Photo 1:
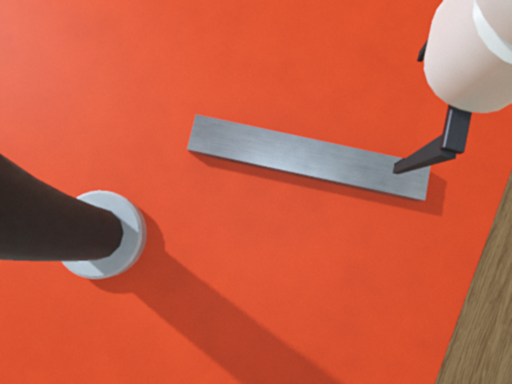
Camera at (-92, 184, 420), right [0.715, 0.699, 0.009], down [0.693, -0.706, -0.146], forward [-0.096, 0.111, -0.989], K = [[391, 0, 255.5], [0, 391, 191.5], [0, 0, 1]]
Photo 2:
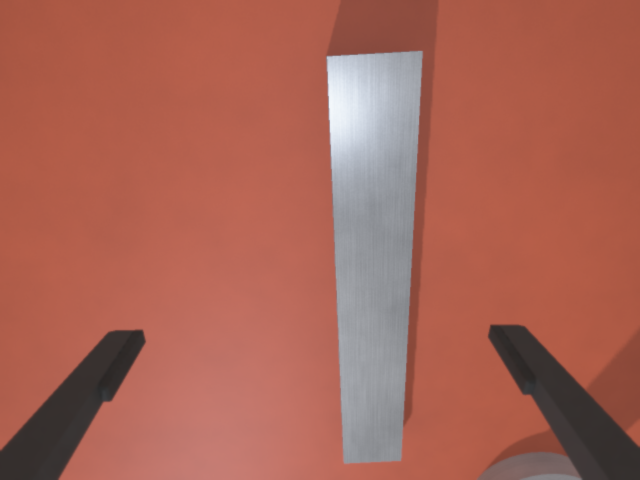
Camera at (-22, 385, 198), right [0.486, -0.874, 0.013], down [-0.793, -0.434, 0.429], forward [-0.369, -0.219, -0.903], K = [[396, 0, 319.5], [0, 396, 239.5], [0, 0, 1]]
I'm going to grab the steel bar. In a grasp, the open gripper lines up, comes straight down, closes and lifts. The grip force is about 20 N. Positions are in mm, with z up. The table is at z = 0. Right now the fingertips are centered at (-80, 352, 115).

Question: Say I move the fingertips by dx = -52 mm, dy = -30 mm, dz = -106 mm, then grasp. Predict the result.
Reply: A finger hits the steel bar on the way in.
